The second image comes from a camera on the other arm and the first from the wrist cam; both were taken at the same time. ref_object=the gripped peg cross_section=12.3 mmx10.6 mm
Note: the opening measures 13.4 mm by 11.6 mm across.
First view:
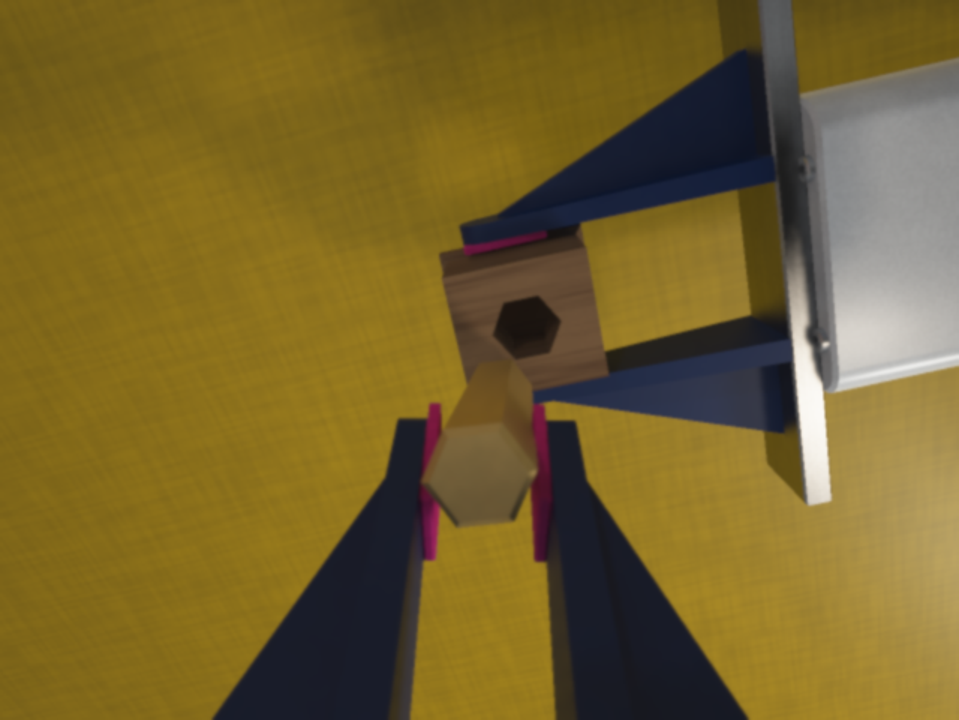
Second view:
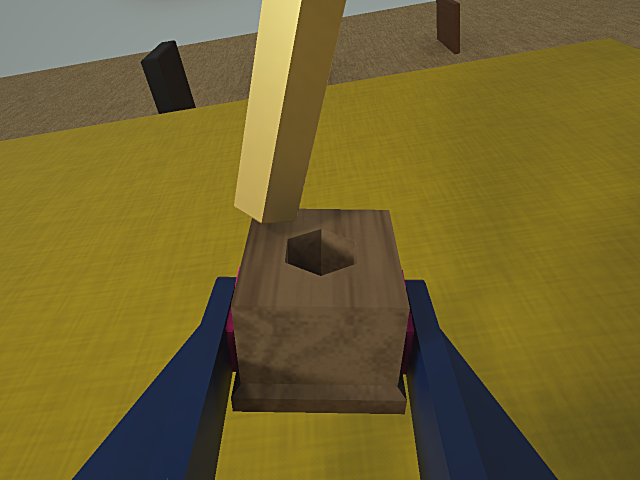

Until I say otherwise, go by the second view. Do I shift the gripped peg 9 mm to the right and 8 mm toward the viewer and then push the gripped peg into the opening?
No. Swing the gripped peg's rear end 12° to the left, pivoting on its tip. Turn it 5° anticlockwise, as seen from its rear end. Then make that move, and slide it straight in.
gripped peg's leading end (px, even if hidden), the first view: [499, 388]
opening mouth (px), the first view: [526, 328]
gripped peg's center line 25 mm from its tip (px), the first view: [493, 412]
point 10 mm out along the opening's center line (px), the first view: [529, 343]
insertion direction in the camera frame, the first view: [0.01, -0.30, 0.95]
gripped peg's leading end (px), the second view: [267, 208]
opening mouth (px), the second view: [321, 250]
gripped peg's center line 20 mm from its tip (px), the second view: [288, 96]
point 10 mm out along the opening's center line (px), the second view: [321, 197]
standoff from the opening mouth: 4 mm
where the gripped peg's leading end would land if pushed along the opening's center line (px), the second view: [268, 226]
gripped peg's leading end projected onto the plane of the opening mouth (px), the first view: [499, 381]
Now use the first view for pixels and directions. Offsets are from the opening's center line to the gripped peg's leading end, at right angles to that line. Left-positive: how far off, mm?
6 mm
